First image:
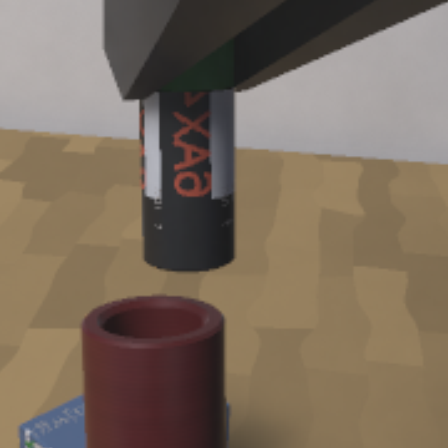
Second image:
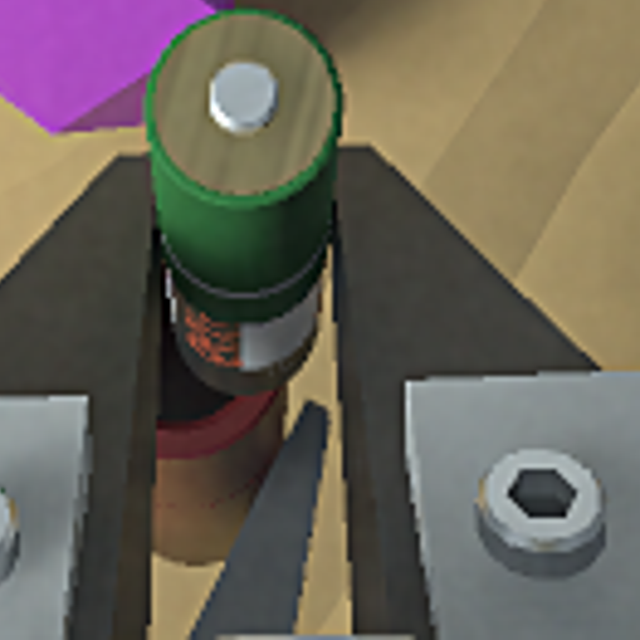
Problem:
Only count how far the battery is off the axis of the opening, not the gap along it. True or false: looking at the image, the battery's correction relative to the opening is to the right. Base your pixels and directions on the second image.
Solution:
False
